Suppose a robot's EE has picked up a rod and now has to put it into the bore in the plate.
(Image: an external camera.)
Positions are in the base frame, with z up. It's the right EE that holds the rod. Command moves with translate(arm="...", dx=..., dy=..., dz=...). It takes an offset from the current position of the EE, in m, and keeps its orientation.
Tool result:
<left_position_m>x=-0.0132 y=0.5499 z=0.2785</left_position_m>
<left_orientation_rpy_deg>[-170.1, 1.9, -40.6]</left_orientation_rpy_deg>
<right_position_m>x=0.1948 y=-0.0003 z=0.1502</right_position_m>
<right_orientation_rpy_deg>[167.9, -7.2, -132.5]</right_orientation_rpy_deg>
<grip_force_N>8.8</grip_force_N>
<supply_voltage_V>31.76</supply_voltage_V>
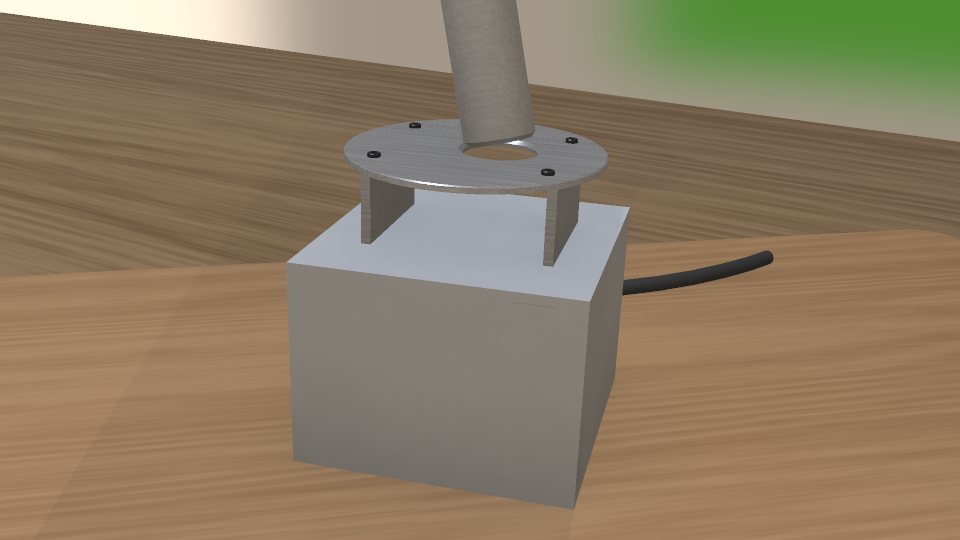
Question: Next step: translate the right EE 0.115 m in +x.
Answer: translate(arm="right", dx=0.1150, dy=0.0000, dz=0.0000)
